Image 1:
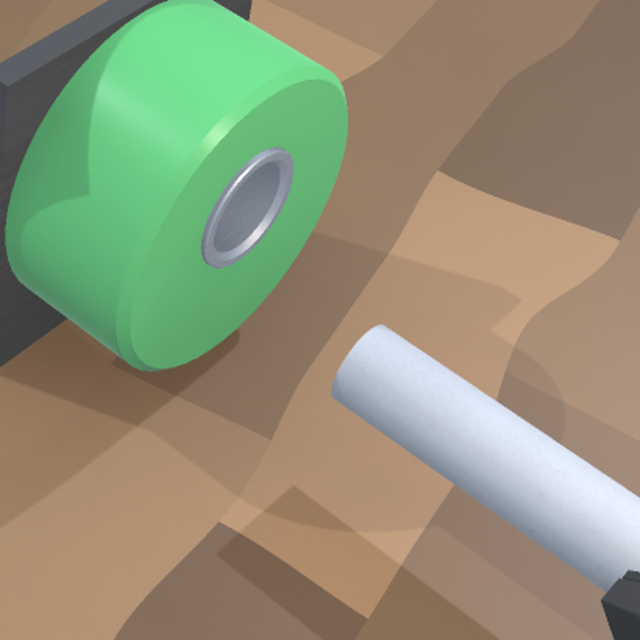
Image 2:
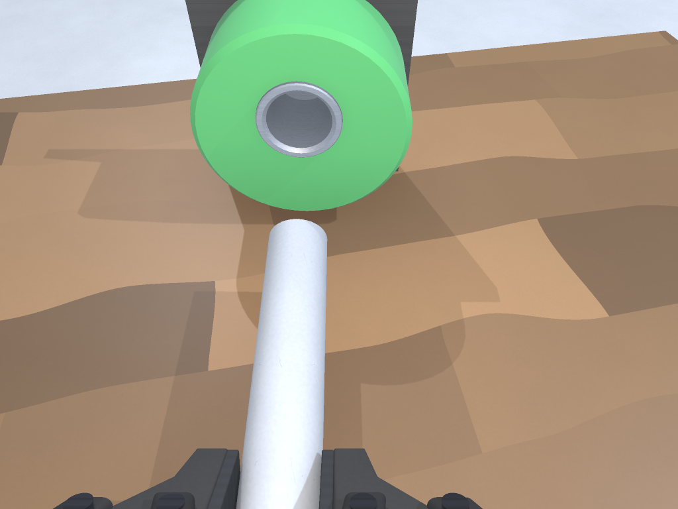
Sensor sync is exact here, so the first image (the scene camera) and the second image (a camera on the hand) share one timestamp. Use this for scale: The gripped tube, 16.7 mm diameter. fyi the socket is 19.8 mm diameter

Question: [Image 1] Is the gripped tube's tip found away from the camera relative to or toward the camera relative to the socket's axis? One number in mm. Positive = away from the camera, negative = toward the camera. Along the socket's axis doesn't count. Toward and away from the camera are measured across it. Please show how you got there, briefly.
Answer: Image 1: tip at [359, 362], socket at [251, 210]
Image 2: tip at [298, 239], socket at [299, 123]
Let g be the gap along the axis, d the offset away from image 1's camera, and s the offset downward in image 1
s ≈ 12.3 mm
In image 1 it looks 32.6 mm out along the axis: 0.92 g + 0.39 d - 0.01 s = 32.6
In image 2 it looks 2.6 mm across the axis (right is positive): 0.76 d - 0.66 s = 2.6
Solving: g = 29.6 mm, d = 14.1 mm
Final answer: 14.1
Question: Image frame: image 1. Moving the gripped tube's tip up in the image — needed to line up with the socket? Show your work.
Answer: Tip at [359, 362], socket at [251, 210]
Gap along the axis ≈ 29.5 mm
Pushed straight in, it lands at [239, 279]
Its miss has a component of 63.8 px down in the image
Scale that way ≈ 5.2 px/mm
Offset = 63.8 / 5.2 = 12.3 mm
Final answer: Yes
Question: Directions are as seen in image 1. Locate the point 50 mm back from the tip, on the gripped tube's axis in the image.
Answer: [586, 519]
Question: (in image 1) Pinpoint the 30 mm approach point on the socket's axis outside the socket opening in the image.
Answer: [379, 295]
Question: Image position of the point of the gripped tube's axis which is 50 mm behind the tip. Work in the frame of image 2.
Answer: [286, 405]
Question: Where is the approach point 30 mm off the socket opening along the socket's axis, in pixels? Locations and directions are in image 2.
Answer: [293, 192]
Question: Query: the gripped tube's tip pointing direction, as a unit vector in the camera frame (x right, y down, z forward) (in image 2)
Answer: [0.00, -0.76, 0.65]
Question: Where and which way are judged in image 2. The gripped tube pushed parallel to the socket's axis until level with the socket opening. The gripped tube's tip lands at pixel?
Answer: [302, 172]
